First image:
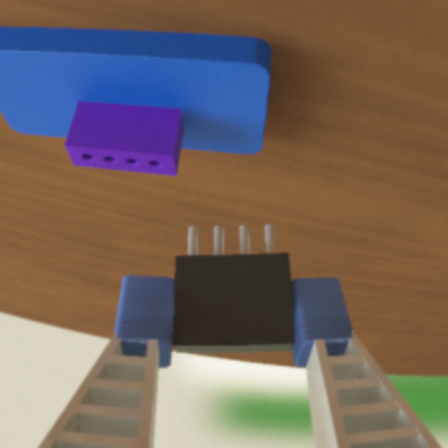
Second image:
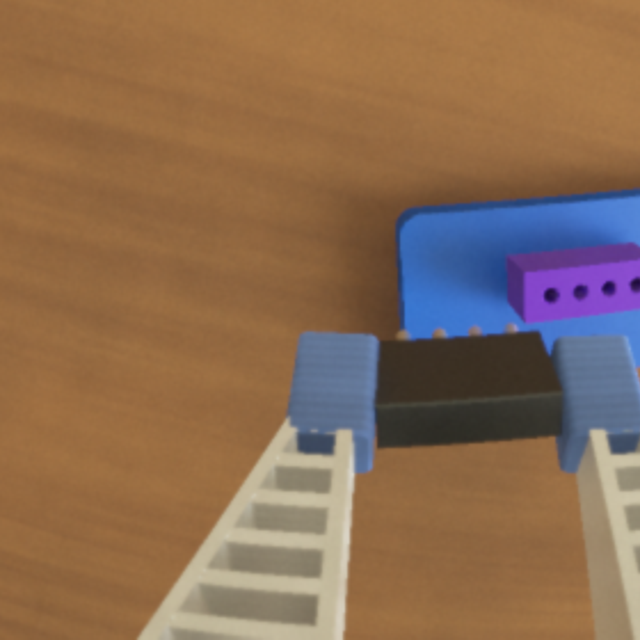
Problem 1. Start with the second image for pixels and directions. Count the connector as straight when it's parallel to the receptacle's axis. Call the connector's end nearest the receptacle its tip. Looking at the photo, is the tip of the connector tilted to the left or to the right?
To the right.

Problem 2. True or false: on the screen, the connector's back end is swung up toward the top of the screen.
False

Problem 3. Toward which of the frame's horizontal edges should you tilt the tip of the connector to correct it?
Toward the bottom edge

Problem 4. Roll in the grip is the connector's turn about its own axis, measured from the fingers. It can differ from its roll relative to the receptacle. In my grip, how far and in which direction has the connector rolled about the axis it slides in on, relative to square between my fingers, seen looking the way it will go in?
5° counterclockwise

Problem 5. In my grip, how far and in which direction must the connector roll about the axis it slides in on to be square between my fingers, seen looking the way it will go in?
5° clockwise

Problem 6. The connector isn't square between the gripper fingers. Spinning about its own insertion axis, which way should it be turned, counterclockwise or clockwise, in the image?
clockwise

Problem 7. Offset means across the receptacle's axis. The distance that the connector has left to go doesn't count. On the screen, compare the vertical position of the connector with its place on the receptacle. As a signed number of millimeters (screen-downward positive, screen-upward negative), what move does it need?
-1 mm

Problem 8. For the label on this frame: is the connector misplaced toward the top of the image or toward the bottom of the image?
Bottom

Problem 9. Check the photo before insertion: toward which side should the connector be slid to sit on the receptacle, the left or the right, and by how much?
The right, 25 mm
